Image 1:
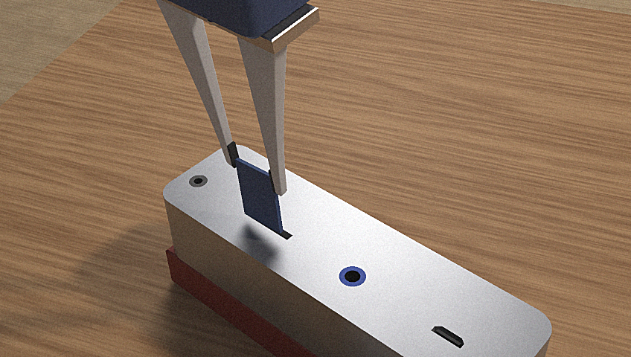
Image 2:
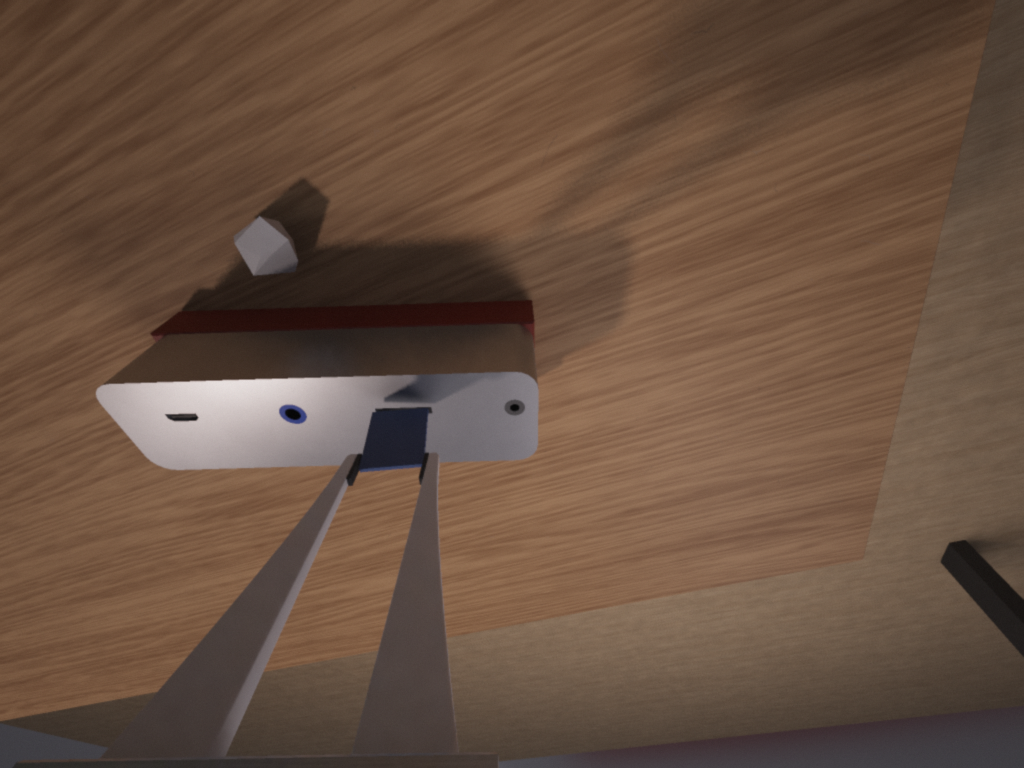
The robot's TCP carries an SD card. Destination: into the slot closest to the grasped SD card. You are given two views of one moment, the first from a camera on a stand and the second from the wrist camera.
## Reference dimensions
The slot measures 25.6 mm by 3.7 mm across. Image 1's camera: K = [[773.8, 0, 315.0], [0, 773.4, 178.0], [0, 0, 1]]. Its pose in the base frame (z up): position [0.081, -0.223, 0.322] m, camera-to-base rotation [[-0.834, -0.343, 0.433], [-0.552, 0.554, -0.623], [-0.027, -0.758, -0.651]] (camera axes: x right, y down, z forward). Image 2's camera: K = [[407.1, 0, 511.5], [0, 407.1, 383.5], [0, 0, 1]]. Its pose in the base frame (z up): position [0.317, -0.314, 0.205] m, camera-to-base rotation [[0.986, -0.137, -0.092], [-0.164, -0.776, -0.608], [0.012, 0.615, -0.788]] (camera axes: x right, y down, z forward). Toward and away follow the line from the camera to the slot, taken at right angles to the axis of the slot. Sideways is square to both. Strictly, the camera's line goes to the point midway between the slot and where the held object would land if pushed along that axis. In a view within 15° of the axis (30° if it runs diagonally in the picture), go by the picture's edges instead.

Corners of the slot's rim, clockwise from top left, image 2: (374, 408), (431, 407), (432, 413), (376, 414)
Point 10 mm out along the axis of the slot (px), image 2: (399, 426)
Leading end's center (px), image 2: (400, 411)
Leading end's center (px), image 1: (263, 222)
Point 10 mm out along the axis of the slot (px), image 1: (268, 209)
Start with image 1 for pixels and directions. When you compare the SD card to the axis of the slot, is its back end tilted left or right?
Left
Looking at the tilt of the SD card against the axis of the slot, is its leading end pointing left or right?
Right
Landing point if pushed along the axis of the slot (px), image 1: (264, 229)
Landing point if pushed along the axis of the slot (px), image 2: (402, 404)
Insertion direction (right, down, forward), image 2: [-0.01, -0.62, 0.79]
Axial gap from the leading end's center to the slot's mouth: 4 mm
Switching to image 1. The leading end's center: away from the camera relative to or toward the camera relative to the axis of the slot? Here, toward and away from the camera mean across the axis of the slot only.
Toward
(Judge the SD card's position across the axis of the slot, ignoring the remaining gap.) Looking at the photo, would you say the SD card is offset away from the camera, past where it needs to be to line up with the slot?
No
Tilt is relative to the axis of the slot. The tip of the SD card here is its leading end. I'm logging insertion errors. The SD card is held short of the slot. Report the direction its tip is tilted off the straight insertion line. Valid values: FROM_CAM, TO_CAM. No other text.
TO_CAM
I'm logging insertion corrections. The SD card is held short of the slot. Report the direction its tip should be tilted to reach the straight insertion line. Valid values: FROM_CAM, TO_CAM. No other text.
FROM_CAM
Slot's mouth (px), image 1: (269, 225)
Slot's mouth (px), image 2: (403, 410)
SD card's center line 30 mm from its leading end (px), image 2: (392, 464)
